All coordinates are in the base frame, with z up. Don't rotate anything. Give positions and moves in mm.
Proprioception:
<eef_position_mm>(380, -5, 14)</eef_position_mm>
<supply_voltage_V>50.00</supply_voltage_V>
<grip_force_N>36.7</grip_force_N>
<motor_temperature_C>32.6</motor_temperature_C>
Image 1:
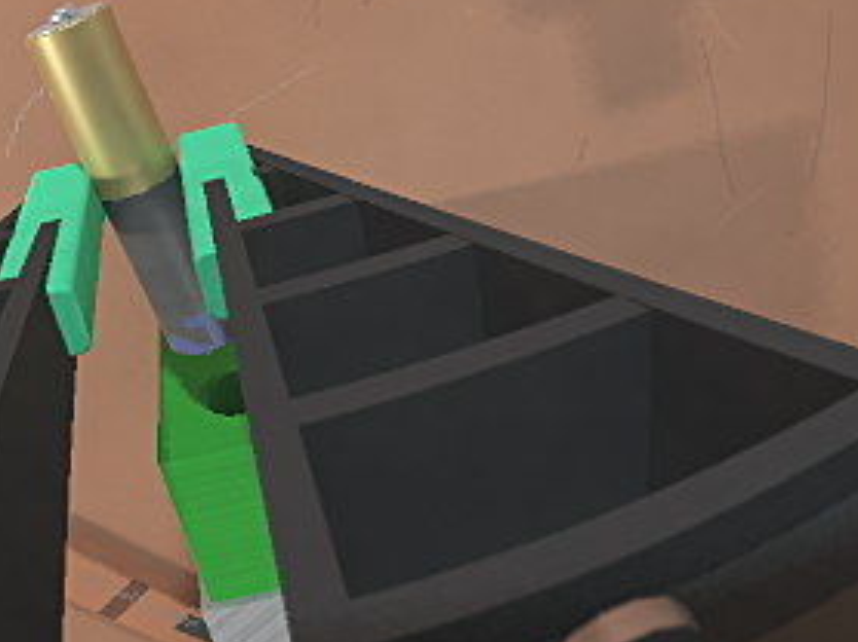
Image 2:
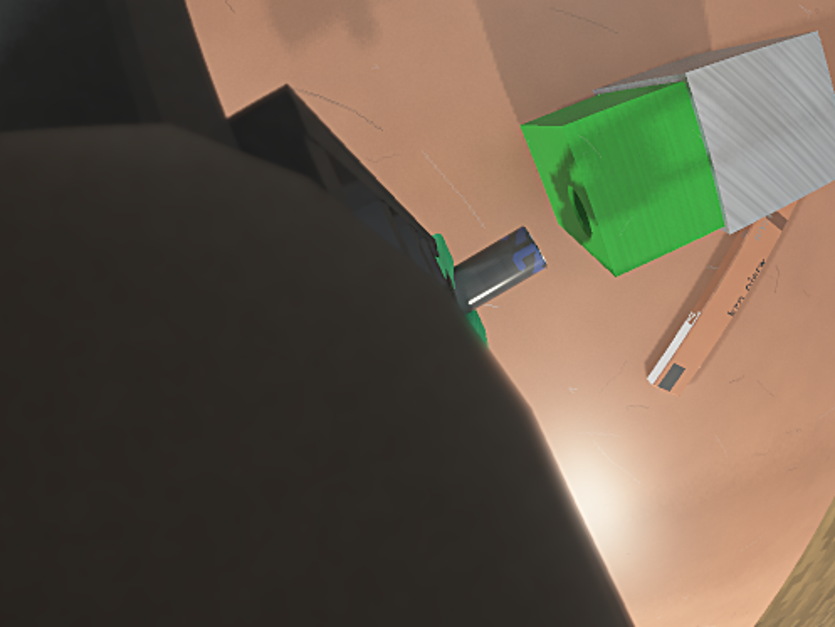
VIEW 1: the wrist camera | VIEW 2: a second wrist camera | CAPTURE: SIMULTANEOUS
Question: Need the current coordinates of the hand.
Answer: (380, -5, 14)
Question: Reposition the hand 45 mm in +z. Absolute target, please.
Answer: (380, -5, 59)
